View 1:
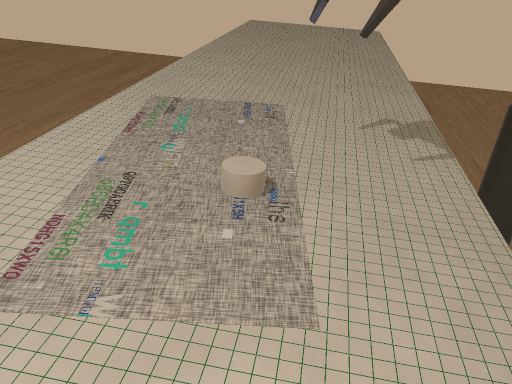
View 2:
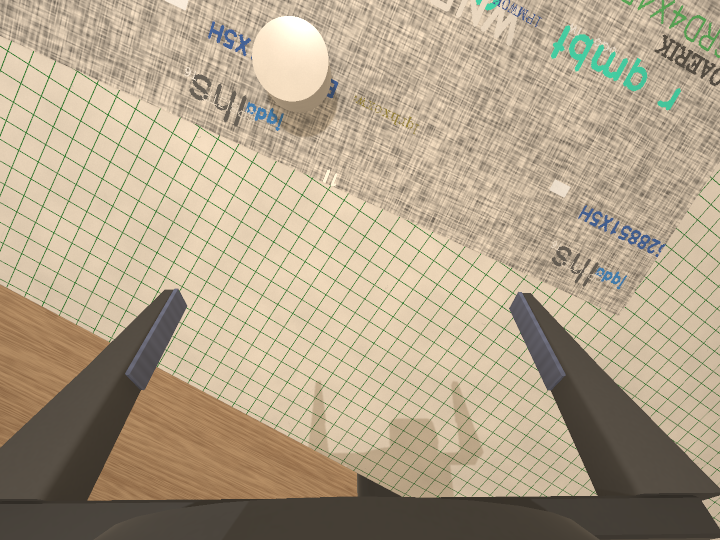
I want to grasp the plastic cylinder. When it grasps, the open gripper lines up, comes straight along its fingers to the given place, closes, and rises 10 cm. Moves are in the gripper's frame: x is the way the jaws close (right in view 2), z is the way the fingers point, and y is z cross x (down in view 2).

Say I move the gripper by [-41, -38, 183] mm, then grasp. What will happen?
It's held firmly, and lifts cleanly.

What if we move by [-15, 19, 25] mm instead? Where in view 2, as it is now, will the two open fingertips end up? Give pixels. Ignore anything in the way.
[188, 281] and [439, 283]

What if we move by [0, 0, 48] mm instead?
[229, 211] and [471, 215]

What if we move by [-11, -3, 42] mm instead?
[194, 213] and [449, 218]

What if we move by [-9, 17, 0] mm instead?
[175, 329] and [471, 331]

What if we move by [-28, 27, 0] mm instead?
[130, 345] and [411, 347]

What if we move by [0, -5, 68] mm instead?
[239, 178] and [462, 183]

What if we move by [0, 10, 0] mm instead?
[193, 317] and [501, 319]

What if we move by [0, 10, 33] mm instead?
[224, 252] and [474, 255]
